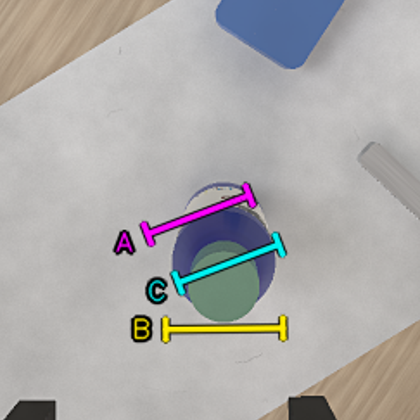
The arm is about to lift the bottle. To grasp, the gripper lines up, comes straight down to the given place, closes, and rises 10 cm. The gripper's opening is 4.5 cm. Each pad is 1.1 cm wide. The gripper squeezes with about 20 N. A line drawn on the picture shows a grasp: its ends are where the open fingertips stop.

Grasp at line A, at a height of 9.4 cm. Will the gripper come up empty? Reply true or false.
true
